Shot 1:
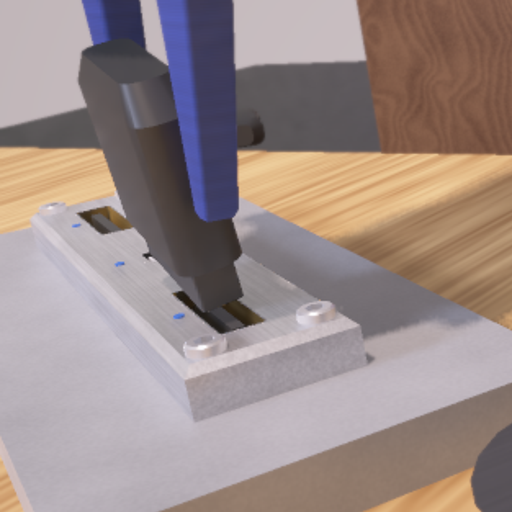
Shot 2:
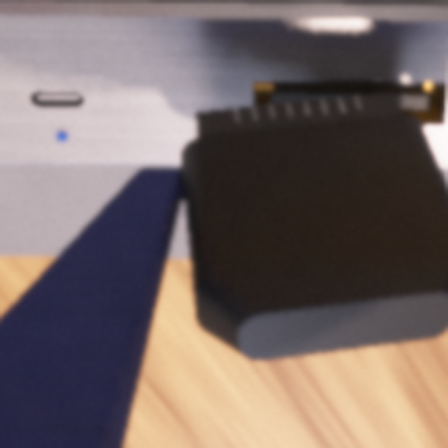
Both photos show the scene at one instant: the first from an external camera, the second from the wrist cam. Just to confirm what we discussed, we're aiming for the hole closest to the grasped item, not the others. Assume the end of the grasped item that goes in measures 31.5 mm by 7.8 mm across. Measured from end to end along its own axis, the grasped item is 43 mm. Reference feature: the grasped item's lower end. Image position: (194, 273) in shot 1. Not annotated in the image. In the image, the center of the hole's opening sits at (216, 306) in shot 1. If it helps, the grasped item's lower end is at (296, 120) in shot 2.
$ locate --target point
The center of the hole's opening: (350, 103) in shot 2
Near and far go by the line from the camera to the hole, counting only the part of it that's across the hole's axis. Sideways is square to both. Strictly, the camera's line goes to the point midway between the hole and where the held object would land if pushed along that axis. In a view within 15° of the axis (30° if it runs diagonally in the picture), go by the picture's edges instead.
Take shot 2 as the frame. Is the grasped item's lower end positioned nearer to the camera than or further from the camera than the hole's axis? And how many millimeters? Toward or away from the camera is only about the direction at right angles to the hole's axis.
further, 0.4 mm
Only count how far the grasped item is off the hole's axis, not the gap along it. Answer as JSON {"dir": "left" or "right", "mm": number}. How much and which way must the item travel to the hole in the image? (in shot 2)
{"dir": "right", "mm": 8.6}
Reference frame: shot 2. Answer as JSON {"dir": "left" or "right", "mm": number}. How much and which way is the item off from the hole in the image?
{"dir": "left", "mm": 8.6}
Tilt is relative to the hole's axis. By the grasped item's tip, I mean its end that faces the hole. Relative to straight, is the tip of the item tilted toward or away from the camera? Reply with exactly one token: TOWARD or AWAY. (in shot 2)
TOWARD
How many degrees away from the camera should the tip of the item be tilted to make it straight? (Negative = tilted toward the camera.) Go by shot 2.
7.4°
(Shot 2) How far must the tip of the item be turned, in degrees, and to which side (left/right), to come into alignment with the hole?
10.1 degrees, right
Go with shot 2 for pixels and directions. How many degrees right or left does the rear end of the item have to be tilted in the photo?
10.1° left.
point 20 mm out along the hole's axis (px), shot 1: (193, 202)
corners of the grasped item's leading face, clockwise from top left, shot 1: (148, 252), (187, 237), (245, 296), (203, 314)
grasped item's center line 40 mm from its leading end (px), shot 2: (344, 310)
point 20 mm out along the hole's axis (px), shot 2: (353, 170)
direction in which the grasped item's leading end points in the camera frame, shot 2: [-0.17, -0.60, 0.78]
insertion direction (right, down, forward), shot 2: [0.00, -0.50, 0.86]
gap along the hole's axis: 4.7 mm
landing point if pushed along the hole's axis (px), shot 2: (296, 106)
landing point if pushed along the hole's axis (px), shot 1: (200, 297)
